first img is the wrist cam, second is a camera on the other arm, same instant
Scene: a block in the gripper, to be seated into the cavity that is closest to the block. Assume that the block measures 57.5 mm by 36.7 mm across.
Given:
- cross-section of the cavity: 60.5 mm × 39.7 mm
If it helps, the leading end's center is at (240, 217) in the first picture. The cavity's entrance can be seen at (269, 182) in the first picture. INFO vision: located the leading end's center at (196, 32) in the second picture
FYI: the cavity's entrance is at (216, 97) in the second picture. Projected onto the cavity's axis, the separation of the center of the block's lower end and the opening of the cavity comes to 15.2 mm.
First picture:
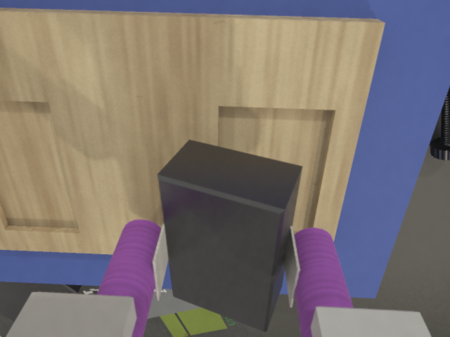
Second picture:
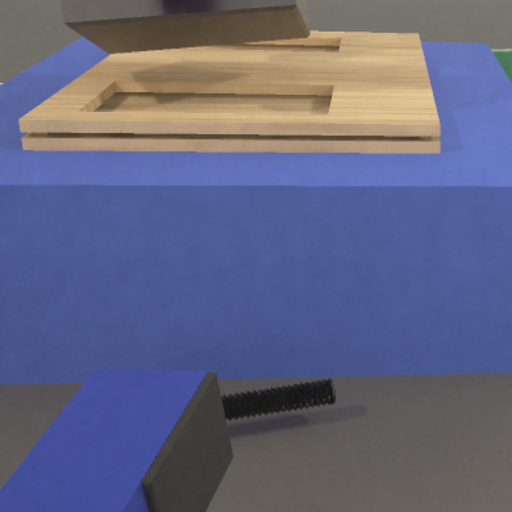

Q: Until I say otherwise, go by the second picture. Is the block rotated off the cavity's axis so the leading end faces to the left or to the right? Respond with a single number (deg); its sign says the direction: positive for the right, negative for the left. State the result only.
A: 3
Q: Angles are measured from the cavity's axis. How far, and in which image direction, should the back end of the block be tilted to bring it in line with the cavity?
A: 3° to the right
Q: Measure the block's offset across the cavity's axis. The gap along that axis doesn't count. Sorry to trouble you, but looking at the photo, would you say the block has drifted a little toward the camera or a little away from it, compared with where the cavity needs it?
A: away
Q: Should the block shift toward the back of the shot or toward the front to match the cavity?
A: Toward the front
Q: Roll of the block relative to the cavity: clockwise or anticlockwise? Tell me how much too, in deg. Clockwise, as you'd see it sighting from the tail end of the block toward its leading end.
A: 1° clockwise
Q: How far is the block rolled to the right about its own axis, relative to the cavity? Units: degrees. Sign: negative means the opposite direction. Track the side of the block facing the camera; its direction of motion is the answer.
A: -1
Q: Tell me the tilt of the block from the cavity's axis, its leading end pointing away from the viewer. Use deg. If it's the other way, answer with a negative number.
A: -21
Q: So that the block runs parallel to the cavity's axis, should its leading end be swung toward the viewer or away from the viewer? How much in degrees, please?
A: 21° away
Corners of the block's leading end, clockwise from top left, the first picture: (193, 141), (299, 166), (280, 281), (199, 254)
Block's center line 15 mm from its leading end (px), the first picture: (224, 248)
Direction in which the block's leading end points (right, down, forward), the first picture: [0.38, -0.55, 0.74]
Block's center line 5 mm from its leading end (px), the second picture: (194, 14)
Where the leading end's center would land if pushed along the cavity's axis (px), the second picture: (201, 89)
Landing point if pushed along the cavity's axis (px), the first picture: (240, 193)
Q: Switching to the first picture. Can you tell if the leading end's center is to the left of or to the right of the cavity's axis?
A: Left
